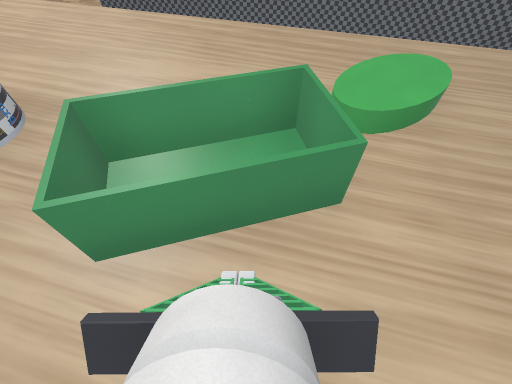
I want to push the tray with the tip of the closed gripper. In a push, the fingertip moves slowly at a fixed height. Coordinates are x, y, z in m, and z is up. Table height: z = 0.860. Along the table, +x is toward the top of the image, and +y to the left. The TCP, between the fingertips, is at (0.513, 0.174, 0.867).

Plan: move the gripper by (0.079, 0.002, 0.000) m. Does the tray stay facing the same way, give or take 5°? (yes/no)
no

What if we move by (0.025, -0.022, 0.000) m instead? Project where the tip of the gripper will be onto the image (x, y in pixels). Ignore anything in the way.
(275, 238)

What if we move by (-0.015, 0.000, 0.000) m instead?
(237, 306)

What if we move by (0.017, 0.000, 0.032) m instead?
(236, 223)

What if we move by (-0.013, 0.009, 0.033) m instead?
(211, 281)
